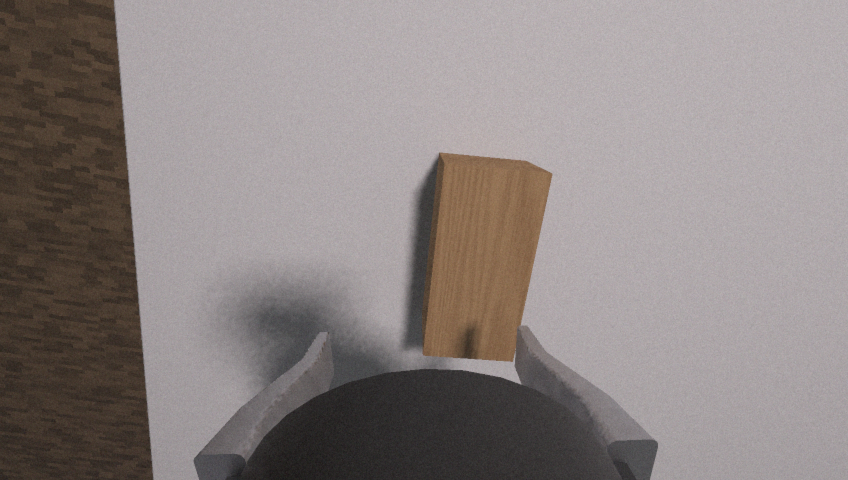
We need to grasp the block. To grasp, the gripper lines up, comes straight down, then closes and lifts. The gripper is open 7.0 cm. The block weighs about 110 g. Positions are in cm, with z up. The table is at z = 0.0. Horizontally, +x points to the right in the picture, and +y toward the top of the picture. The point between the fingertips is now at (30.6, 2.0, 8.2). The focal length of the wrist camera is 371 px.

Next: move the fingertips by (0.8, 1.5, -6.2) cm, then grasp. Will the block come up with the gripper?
No.
